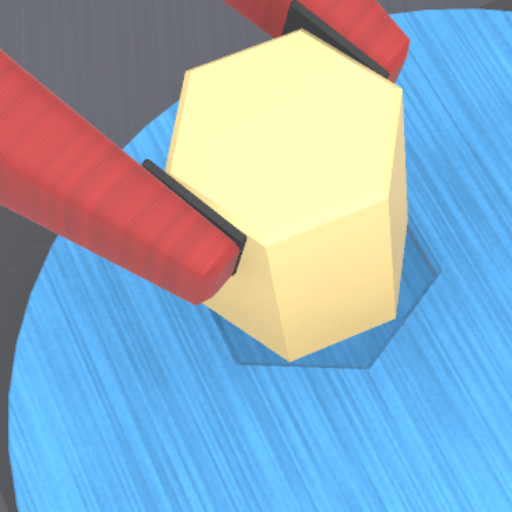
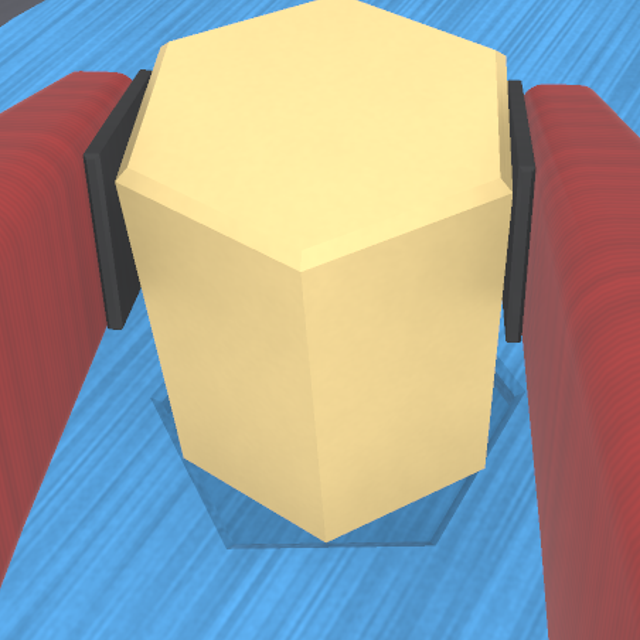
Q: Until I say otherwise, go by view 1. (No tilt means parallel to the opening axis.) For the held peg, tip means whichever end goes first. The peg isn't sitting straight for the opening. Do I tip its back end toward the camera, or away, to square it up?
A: Away
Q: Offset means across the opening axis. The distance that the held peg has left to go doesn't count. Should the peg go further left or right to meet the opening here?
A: right
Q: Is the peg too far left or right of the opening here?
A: left
